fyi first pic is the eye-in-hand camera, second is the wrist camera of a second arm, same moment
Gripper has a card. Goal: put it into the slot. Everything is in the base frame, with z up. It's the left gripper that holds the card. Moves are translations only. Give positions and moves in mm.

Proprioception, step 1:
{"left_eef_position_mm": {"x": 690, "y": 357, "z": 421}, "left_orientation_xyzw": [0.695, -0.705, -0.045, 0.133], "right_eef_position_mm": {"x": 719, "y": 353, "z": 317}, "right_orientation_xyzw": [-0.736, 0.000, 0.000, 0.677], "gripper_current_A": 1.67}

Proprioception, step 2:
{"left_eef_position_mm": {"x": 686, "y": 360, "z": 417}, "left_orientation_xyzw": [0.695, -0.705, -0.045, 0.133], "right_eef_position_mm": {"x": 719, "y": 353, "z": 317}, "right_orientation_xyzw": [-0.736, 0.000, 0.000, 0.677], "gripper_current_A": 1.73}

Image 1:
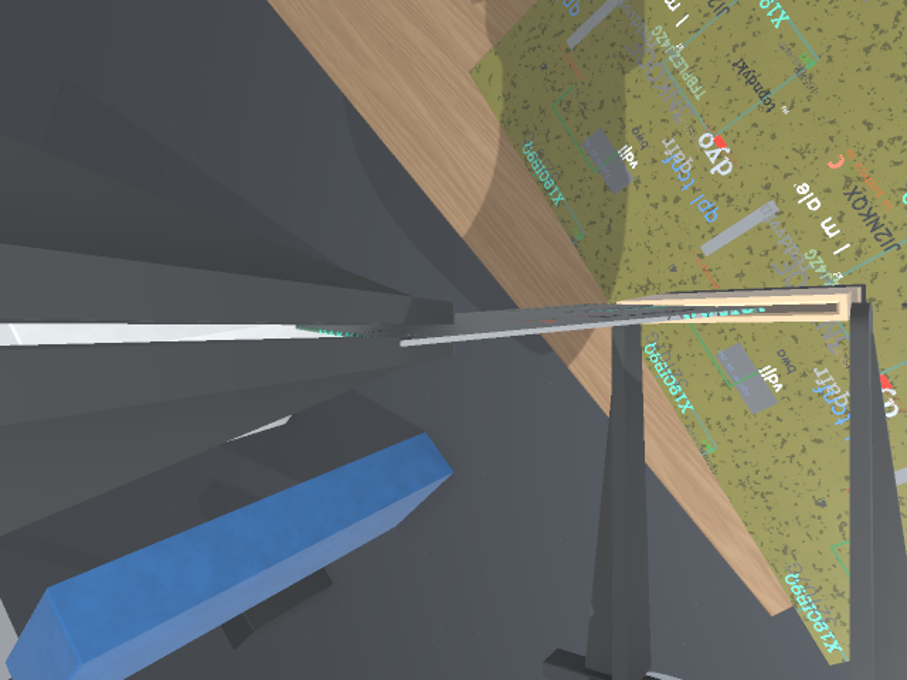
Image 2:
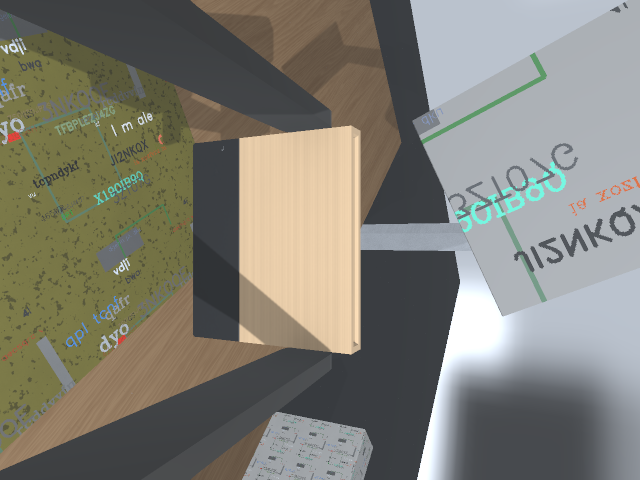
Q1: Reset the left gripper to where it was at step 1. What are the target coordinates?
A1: {"x": 690, "y": 357, "z": 421}

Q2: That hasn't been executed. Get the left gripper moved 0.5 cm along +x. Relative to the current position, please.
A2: {"x": 5, "y": 0, "z": 0}
